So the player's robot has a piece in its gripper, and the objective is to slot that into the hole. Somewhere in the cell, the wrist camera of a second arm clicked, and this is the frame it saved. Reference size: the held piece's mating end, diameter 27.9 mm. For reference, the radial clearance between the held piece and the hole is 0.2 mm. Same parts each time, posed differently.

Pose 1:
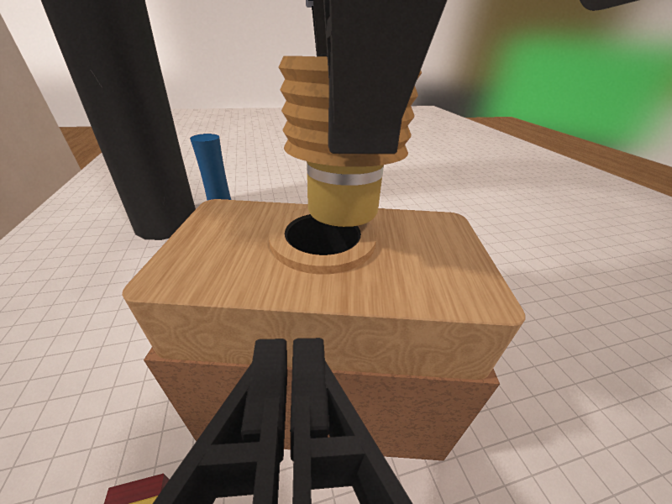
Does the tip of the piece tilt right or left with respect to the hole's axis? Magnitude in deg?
0 deg
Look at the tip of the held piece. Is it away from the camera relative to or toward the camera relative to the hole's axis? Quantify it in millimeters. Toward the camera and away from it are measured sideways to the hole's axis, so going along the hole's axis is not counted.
away, 6 mm
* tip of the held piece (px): [342, 210]
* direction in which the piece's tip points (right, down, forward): [-0.03, 0.83, 0.56]

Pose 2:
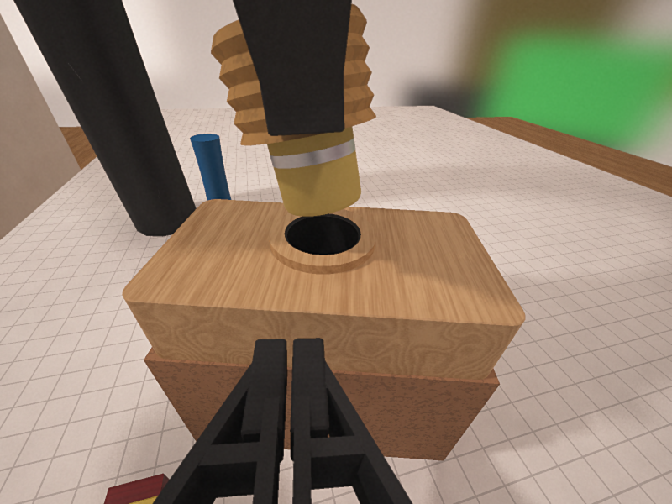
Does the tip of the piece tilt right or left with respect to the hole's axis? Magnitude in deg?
right, 12 deg
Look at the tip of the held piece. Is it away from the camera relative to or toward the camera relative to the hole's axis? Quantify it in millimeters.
toward, 2 mm
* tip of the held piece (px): [323, 201]
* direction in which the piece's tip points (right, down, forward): [0.18, 0.86, 0.48]

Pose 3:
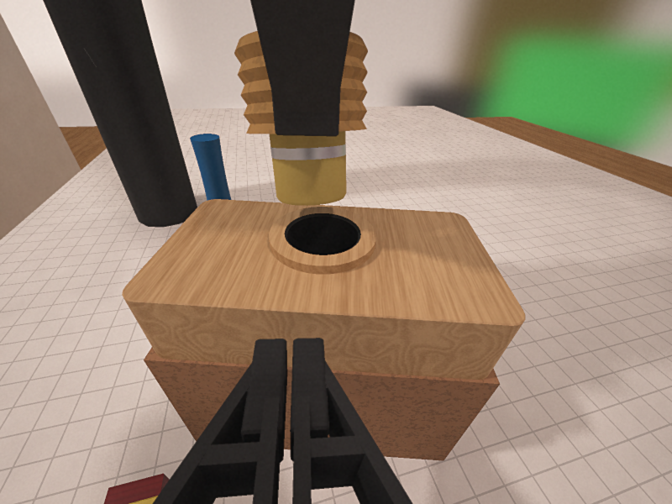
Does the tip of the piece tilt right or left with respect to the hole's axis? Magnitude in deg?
right, 3 deg
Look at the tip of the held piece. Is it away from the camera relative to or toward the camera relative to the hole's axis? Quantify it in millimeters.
away, 10 mm
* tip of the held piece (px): [311, 196]
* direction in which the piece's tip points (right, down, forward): [0.03, 0.91, 0.42]

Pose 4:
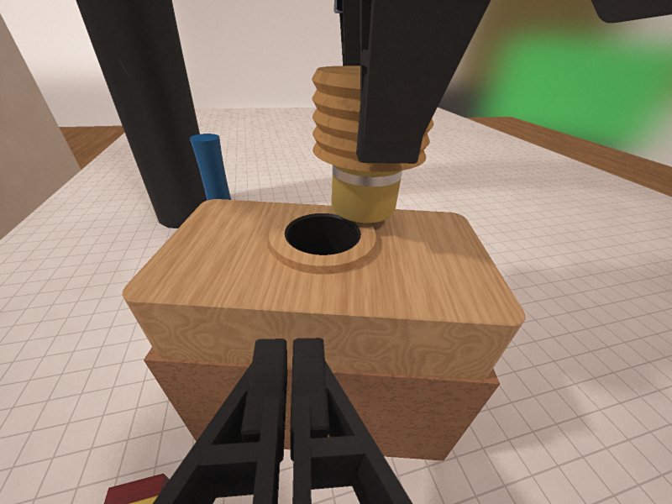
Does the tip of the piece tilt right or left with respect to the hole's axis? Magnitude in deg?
0 deg
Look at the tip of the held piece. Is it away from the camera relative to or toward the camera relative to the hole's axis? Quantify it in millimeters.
away, 17 mm
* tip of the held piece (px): [363, 207]
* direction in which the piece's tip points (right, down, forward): [-0.04, 0.80, 0.60]

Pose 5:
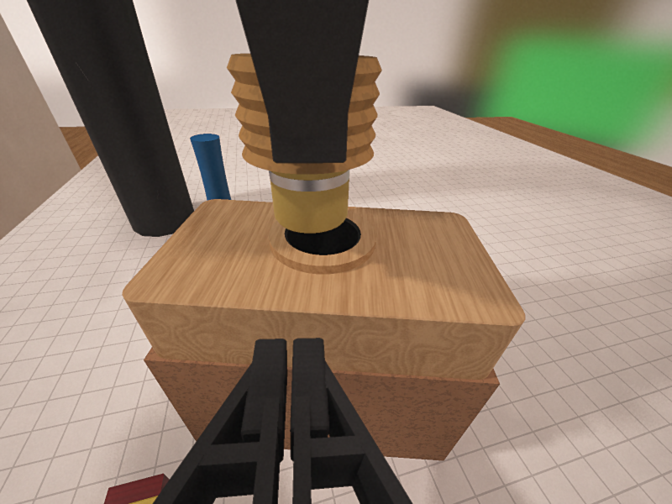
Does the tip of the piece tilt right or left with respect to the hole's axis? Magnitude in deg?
right, 1 deg
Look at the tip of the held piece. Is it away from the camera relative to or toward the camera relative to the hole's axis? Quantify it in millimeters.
away, 1 mm
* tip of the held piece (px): [311, 214]
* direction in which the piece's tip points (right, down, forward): [-0.02, 0.81, 0.59]

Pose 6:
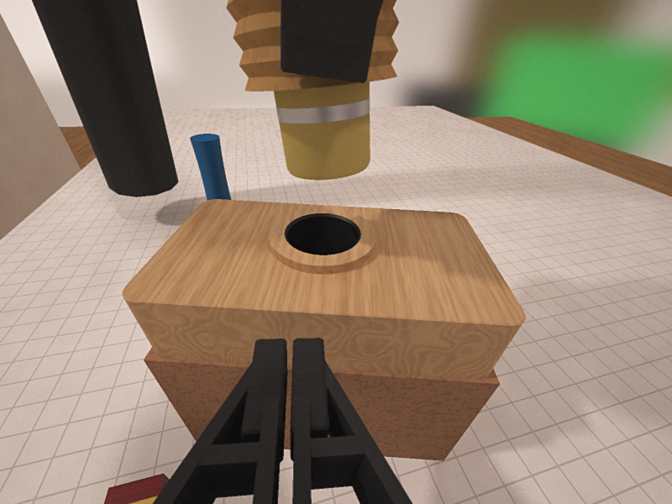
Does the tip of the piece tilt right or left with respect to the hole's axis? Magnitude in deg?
right, 6 deg
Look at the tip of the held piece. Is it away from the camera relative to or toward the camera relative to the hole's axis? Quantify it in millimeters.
toward, 1 mm
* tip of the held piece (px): [328, 166]
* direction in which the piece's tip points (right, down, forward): [0.08, 0.83, 0.55]

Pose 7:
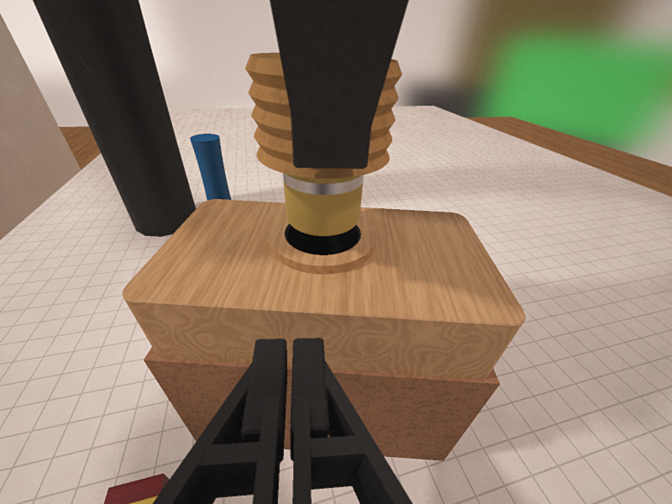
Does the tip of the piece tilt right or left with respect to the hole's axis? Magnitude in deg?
0 deg
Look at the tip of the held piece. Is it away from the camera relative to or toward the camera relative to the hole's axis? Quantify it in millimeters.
0 mm
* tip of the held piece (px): [323, 216]
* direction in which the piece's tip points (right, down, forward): [-0.04, 0.80, 0.60]

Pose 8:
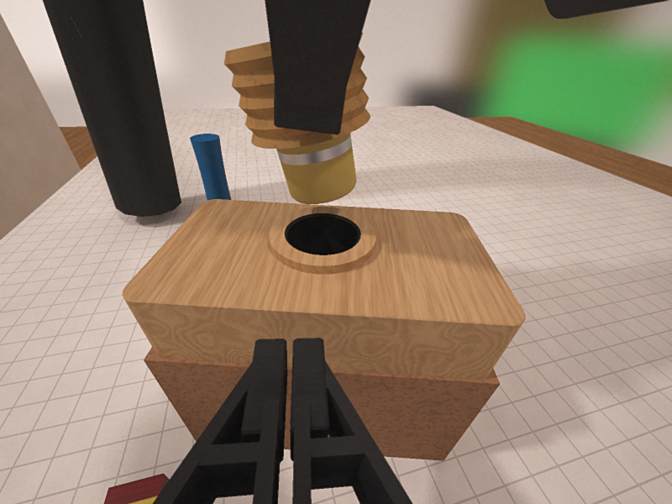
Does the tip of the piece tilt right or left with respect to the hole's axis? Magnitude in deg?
right, 12 deg
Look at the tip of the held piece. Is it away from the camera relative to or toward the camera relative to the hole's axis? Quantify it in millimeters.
away, 15 mm
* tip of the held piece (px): [323, 187]
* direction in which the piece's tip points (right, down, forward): [0.17, 0.77, 0.61]
